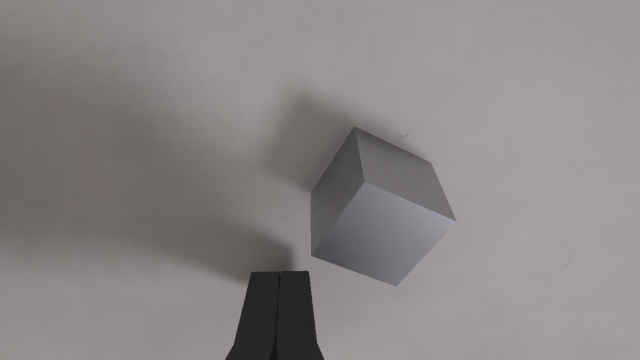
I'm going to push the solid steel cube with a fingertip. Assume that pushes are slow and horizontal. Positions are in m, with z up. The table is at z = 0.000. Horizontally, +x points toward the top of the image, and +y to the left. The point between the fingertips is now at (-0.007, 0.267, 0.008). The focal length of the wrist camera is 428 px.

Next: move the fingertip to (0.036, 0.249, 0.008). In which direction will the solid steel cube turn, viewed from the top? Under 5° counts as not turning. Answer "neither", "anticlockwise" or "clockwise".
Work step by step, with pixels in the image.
The push goes from (281, 290) to (342, 180).
In the image, it goes mostly up.
The center of mass is at (375, 206). Projected to the push's height, it's at (372, 194).
The push's line passes left of the center of mass.
Pushing up, left of the center of mass, turns it clockwise.
Answer: clockwise

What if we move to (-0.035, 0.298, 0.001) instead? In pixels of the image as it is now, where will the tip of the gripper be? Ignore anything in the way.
(202, 329)

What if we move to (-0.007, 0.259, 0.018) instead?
(305, 318)

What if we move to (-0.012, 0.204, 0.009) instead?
(475, 299)

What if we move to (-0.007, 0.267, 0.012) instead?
(280, 300)
